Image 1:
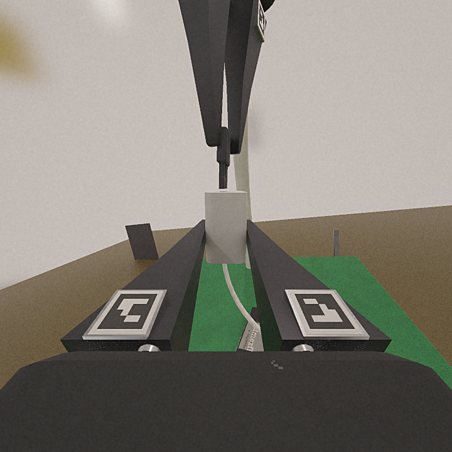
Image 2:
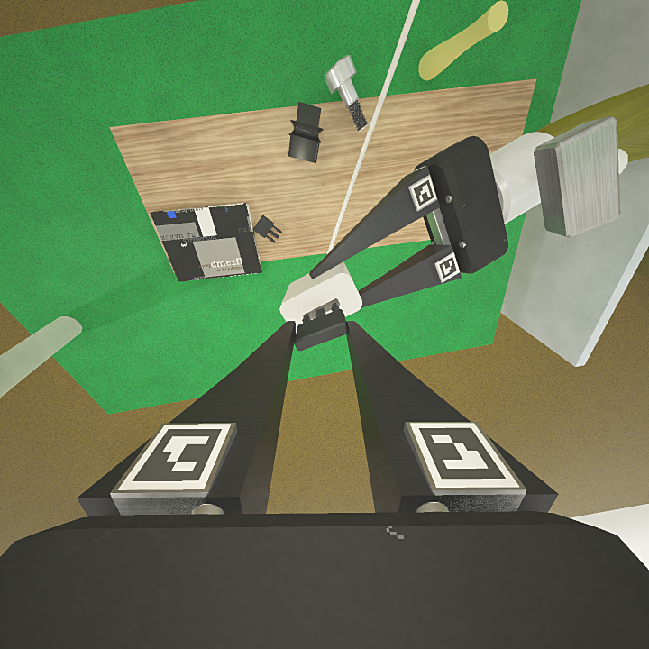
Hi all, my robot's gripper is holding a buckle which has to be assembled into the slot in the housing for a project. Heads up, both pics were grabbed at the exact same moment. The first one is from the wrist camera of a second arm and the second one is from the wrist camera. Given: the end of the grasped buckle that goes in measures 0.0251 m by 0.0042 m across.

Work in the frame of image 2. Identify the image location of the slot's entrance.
(321, 310)
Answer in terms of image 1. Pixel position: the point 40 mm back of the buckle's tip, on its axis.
(224, 132)
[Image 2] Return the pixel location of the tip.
(321, 311)
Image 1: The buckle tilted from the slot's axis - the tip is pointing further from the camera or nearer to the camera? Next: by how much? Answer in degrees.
further, 1 degree
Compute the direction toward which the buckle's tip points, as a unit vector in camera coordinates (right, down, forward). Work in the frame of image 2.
[-0.01, -0.39, 0.92]
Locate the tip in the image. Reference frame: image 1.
(223, 188)
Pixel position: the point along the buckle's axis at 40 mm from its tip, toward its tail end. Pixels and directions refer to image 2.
(320, 337)
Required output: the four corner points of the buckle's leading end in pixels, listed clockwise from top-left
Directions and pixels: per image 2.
(304, 314), (335, 302), (338, 308), (306, 320)
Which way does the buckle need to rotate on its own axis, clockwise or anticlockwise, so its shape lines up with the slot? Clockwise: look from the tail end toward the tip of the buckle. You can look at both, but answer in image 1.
anticlockwise
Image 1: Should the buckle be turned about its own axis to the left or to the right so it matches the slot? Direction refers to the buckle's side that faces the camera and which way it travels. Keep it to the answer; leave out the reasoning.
right
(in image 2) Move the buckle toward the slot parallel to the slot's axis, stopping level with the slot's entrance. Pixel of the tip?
(321, 310)
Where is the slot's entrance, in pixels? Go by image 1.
(223, 191)
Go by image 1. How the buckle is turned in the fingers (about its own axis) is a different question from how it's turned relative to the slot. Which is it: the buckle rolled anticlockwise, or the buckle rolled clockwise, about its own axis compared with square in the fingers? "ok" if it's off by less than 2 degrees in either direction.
anticlockwise
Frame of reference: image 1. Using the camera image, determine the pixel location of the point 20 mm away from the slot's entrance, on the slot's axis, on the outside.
(223, 164)
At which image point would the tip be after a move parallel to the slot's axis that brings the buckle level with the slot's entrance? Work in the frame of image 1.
(223, 191)
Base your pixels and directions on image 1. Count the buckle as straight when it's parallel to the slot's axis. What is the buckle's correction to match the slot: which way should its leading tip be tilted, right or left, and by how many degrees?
Right, 2 degrees
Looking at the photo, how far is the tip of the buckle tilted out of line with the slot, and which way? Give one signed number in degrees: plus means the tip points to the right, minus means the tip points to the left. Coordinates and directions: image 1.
-2°
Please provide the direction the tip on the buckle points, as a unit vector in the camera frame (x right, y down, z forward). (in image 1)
[-0.03, 0.98, 0.22]
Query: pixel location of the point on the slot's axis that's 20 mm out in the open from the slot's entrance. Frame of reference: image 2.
(321, 322)
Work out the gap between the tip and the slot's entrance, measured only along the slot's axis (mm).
2.1 mm
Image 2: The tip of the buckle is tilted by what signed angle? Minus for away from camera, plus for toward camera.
-2°
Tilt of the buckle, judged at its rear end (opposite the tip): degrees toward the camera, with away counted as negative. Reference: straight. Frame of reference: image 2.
2°
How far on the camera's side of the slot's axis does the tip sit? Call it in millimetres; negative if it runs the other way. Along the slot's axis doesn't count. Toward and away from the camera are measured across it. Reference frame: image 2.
0.0
